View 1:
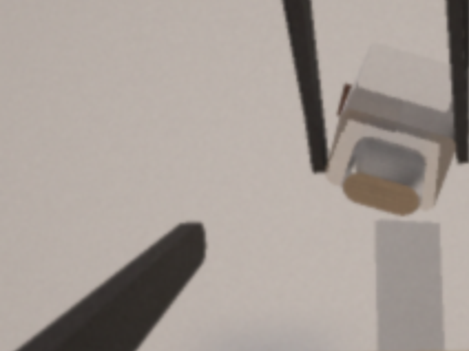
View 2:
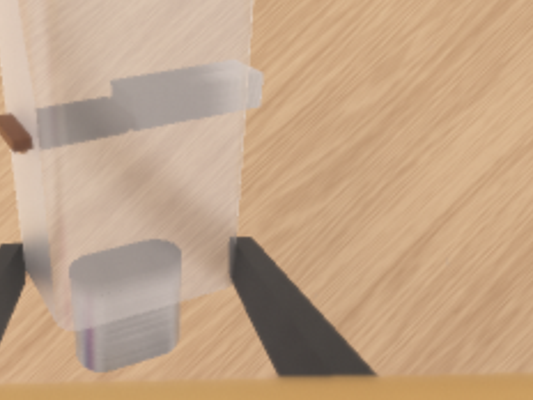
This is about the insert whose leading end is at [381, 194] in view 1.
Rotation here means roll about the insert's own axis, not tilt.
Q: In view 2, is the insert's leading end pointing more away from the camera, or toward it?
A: away

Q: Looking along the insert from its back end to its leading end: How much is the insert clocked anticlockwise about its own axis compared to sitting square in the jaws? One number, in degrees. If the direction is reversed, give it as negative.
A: 23.0
